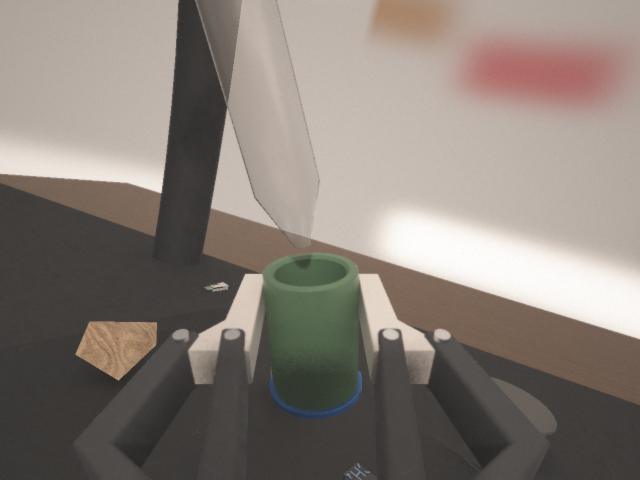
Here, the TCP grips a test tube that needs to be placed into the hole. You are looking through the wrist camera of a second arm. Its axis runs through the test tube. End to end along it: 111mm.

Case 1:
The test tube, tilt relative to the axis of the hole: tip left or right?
right
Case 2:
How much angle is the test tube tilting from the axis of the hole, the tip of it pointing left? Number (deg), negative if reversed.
-11
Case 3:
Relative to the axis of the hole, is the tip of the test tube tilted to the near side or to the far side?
near side
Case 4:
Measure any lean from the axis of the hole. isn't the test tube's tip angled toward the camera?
yes
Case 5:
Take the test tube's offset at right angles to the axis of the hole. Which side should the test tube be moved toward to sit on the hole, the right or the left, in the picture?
right
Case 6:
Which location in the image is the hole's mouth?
[310, 269]
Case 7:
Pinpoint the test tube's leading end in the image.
[302, 245]
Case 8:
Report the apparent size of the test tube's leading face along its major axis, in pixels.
16 px
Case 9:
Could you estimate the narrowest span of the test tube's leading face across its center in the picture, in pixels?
5 px
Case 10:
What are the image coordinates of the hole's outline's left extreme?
[274, 271]
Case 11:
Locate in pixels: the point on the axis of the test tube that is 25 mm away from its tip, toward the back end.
[284, 178]
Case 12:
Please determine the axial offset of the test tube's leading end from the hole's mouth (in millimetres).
10 mm
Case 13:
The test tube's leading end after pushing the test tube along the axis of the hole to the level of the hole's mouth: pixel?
[304, 270]
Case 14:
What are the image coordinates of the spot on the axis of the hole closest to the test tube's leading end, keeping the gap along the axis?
[308, 244]
